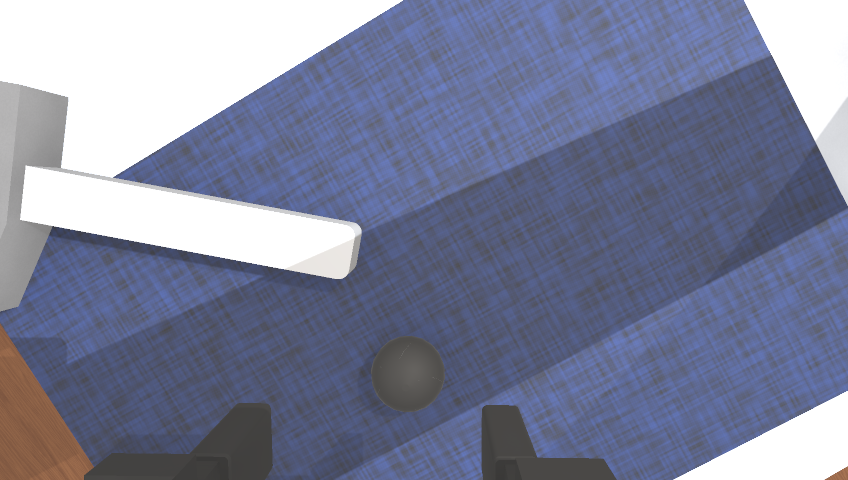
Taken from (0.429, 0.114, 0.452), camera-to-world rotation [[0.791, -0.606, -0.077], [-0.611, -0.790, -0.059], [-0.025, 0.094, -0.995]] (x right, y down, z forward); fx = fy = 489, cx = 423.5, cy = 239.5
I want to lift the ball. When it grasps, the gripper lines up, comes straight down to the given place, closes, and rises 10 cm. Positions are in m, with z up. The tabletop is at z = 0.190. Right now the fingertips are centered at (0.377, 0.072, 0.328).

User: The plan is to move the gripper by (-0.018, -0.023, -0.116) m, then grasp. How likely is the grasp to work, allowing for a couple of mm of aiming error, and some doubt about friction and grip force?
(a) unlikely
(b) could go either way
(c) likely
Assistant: c
